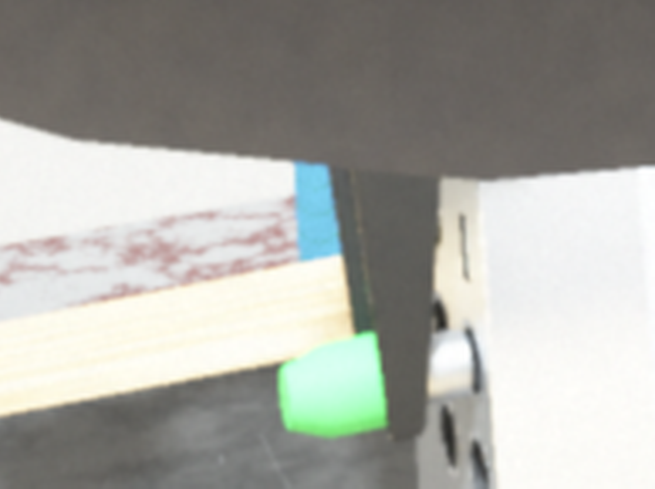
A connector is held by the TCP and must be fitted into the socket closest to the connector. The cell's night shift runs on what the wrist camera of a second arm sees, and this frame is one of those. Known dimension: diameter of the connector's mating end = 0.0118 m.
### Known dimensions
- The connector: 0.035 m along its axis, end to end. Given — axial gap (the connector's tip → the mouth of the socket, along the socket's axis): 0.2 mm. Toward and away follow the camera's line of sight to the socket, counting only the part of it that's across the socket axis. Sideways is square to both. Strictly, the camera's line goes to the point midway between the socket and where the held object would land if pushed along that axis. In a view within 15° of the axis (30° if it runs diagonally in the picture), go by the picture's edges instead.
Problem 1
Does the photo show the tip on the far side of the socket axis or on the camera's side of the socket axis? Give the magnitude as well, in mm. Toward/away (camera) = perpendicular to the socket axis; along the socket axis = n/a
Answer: Unclear from this view: probably between 7.0 mm to the camera's side and 4.0 mm to the far side. A closer look or another angle would help.

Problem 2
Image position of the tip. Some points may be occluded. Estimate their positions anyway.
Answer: (471, 360)

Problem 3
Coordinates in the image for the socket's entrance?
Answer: (472, 360)

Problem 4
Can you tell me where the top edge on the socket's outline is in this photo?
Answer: (467, 326)

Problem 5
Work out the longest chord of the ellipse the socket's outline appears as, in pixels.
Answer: 70 px

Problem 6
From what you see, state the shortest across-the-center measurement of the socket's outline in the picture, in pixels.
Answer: 16 px

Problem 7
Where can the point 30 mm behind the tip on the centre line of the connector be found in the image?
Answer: (311, 393)

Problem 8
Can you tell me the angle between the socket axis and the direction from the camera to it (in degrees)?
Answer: 75.5°

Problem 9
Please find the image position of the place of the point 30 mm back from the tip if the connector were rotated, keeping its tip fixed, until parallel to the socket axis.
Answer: (311, 393)

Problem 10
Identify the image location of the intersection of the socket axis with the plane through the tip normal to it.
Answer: (471, 360)

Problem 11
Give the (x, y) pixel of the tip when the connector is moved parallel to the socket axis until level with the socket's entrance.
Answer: (472, 360)

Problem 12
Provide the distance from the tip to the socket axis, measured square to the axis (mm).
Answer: 0.1 mm
